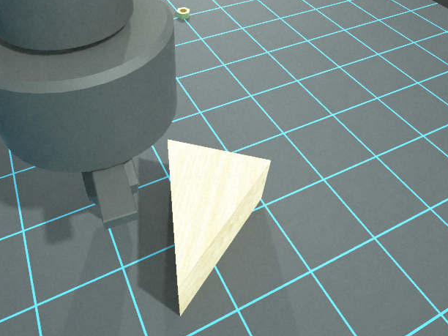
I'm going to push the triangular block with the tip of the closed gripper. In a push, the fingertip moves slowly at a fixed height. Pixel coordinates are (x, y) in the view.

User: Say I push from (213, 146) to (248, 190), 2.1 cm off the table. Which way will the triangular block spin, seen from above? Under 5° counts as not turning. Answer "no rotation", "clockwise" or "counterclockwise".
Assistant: clockwise
